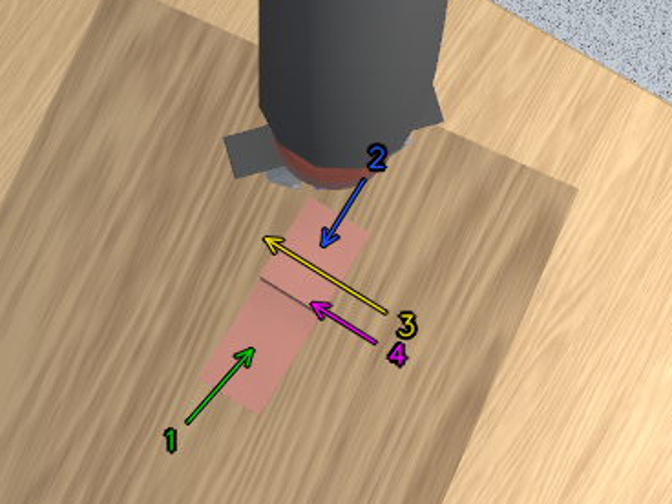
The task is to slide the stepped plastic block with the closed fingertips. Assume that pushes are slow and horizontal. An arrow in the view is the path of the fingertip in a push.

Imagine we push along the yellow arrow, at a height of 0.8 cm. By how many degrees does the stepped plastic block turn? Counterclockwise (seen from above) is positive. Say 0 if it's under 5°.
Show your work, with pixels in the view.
The push goes from (385, 312) to (266, 238).
In the view, it goes mostly left.
The center of mass is at (293, 292).
The push's line passes above the center of mass.
Pushing left, above the center of mass, turns it counterclockwise.
Answer: 50
